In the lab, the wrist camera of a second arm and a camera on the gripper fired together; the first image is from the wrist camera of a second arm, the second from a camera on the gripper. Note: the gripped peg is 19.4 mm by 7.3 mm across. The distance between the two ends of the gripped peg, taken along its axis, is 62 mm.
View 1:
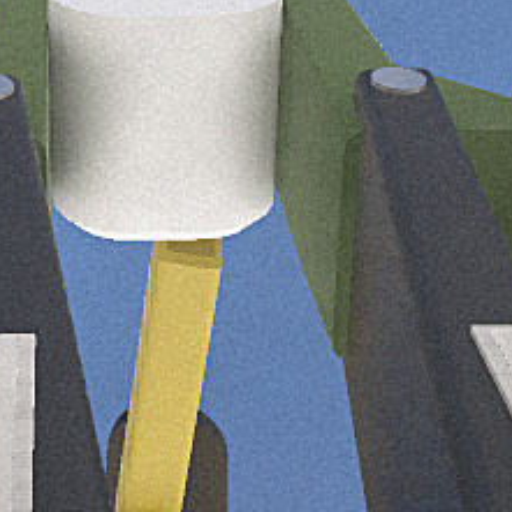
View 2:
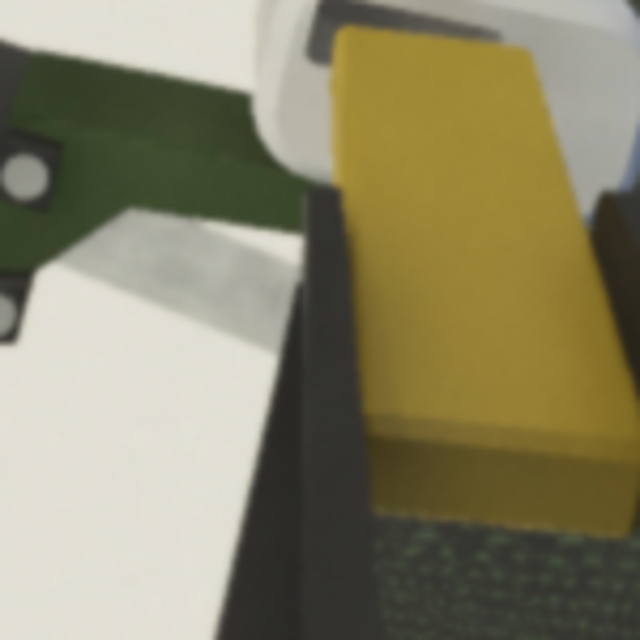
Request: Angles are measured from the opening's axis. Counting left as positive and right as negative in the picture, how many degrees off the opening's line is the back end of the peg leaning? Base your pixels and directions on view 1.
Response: 7°

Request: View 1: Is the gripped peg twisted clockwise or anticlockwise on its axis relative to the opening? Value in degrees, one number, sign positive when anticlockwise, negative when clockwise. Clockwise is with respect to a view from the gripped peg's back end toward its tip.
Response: 6

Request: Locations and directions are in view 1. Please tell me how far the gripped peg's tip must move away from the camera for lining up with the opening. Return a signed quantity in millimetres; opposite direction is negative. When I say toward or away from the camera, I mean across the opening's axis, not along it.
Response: -2.0

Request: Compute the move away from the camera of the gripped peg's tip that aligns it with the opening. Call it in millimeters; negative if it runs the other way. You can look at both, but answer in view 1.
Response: -2.0

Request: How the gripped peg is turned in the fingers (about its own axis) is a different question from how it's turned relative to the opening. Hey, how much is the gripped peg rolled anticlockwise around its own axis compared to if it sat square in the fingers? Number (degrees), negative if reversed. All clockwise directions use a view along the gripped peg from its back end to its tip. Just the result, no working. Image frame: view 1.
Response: -6

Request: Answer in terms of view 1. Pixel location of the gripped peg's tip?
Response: (191,215)

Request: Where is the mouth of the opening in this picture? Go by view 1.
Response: (193,186)

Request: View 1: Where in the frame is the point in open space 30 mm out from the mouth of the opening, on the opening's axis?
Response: (188,402)

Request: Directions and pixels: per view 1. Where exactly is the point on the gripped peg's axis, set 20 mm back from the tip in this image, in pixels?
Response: (169,358)

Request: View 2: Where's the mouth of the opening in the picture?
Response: (405,47)

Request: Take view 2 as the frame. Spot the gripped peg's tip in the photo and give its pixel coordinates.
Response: (430,66)

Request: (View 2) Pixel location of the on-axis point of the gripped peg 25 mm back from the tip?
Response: (452,195)

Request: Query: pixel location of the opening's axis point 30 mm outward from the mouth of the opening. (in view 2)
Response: (440,159)

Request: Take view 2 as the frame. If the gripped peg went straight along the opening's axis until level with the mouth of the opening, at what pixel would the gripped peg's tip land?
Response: (425,50)

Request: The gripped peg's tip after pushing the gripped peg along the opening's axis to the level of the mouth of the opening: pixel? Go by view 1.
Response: (192,178)

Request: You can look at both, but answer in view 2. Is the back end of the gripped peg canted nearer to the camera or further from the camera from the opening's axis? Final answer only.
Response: further

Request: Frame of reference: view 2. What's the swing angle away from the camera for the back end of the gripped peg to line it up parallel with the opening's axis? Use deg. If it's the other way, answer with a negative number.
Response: -6
